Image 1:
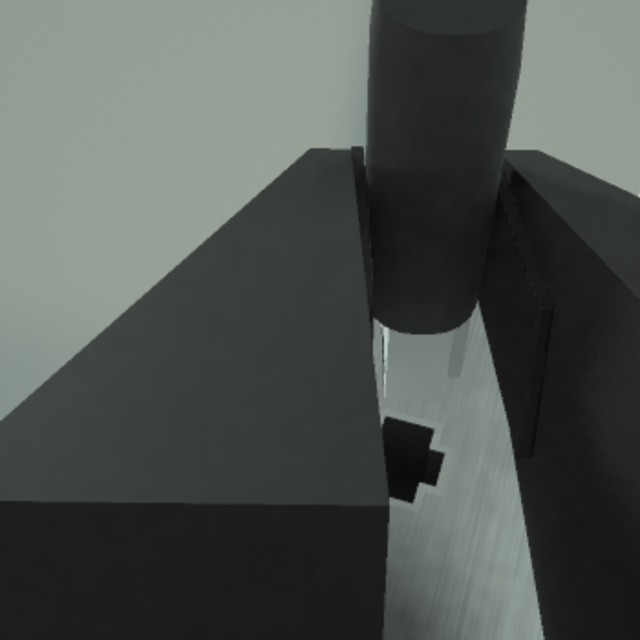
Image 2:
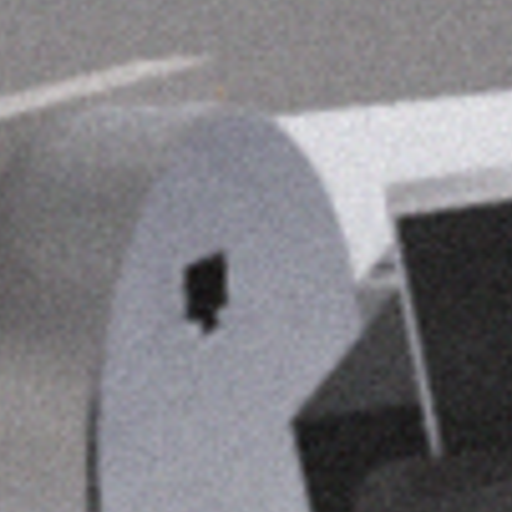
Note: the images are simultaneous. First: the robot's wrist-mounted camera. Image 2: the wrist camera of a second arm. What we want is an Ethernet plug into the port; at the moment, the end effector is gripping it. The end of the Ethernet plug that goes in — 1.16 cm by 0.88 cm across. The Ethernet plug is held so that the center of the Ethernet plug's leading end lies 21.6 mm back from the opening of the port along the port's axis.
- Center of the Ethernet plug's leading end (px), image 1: (411, 359)
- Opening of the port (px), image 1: (398, 458)
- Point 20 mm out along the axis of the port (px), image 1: (408, 367)
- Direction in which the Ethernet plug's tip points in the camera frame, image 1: [0.02, 0.61, 0.79]
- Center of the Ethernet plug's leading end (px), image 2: (377, 287)
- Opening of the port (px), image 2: (206, 286)
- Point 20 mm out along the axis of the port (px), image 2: (364, 286)
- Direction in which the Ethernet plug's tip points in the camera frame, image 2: [-0.89, 0.02, 0.45]
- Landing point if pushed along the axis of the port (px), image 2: (206, 287)
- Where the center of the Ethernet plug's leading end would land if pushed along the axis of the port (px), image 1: (399, 458)

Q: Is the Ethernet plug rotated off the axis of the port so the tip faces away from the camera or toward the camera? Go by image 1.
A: Away

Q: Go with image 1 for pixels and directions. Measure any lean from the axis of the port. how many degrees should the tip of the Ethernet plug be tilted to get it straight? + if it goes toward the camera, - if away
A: +5°

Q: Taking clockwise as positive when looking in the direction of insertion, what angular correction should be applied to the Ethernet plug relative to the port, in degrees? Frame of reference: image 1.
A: 17°
